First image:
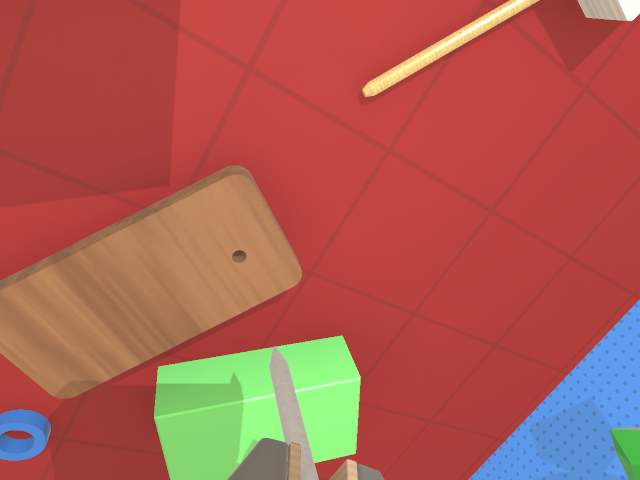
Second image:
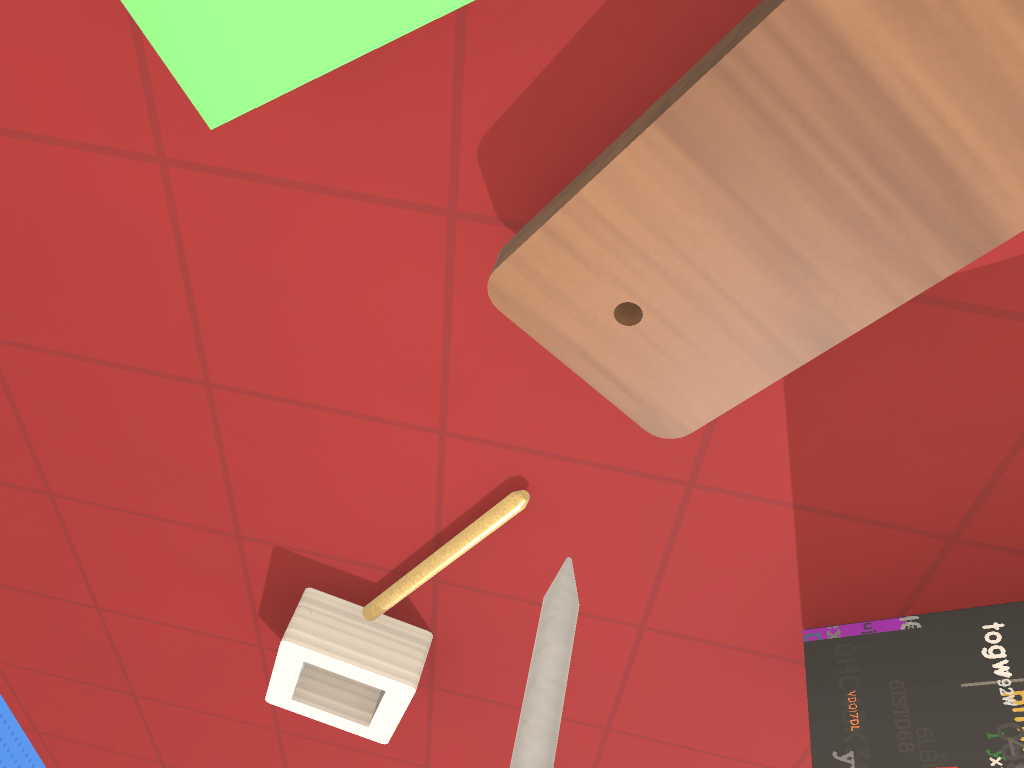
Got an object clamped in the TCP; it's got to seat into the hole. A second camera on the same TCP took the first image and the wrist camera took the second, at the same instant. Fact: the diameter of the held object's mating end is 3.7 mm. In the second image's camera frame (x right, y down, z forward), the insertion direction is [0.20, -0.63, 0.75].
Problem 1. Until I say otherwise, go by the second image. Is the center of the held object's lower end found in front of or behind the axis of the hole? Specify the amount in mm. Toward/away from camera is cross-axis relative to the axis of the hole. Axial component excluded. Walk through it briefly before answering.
The second image: leading end at (569, 558), hole at (628, 314)
The first image: leading end at (274, 347), hole at (239, 256)
Let g be the gap along the axis, d the offset away from the second image's camera, and s the offset to the right in the second image
s ≈ -1.9 mm
In the second image it looks 26.9 mm out along the axis: 0.58 g + 0.82 d + 0.01 s = 26.9
In the first image it looks 19.5 mm out along the axis: 0.51 g - 0.71 d - 0.48 s = 19.5
Solving: g = 41.4 mm, d = 3.6 mm
=> behind, 3.6 mm
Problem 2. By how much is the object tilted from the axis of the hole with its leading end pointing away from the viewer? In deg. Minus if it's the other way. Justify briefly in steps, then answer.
Leading end at (569, 558)
20 mm back along its center line: (537, 735)
If it were straight, that would be at (536, 734)
The difference has a component of 1.2 px away from the viewer
At about 5.38 px/mm, that's 1.2 / 5.38 = 0.2 mm
Its back end leans asin(0.2 / 20) = 1° that way, so its leading end points toward the viewer
=> -1
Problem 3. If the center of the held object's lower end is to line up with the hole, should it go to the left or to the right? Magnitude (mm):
right, 1.9 mm
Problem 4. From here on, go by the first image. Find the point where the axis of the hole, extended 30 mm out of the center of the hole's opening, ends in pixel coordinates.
(251, 323)
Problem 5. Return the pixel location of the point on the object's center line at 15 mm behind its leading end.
(287, 404)
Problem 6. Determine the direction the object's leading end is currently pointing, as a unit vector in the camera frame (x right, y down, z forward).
[-0.24, -0.46, 0.85]
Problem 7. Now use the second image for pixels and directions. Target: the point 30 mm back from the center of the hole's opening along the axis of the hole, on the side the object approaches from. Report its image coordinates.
(603, 463)
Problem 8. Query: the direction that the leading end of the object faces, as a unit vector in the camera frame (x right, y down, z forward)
[0.19, -0.64, 0.74]
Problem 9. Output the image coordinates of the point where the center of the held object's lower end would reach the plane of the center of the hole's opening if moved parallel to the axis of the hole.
(611, 332)
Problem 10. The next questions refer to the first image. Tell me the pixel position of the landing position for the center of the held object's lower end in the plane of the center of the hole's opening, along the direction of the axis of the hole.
(251, 248)
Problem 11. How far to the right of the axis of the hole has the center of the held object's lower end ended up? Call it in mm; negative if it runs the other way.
+3.7
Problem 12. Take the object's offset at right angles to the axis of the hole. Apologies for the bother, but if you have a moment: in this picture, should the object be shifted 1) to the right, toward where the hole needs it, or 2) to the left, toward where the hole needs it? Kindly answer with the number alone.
2
